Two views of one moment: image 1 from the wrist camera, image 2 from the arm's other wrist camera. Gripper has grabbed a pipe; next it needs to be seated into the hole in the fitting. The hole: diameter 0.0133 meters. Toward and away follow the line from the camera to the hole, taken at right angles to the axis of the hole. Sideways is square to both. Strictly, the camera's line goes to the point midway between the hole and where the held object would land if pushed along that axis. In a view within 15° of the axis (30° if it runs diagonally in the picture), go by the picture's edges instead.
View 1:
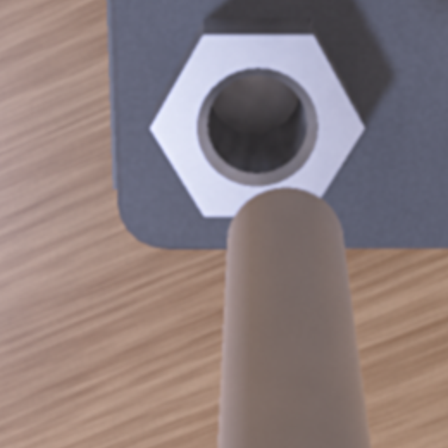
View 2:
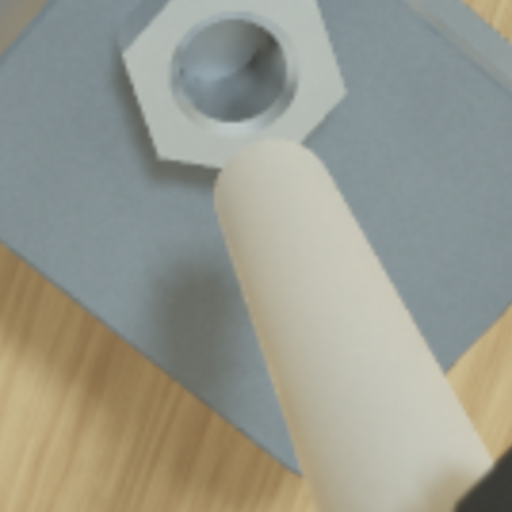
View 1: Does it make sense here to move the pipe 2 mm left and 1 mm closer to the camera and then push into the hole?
No. Tilt the pipe's rear end 4° closer to the camera, pivoting on its tip. Then make that move, and slide it straight in.
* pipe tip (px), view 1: [285, 241]
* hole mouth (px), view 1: [257, 128]
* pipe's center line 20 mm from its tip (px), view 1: [288, 326]
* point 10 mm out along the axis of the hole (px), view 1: [259, 149]
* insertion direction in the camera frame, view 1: [0.00, -0.40, 0.91]
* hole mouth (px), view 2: [234, 74]
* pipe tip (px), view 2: [273, 196]
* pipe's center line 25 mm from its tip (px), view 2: [307, 274]
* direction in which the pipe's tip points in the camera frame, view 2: [0.04, -0.18, 0.98]
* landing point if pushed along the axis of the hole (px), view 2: [219, 82]
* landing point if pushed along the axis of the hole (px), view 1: [272, 133]
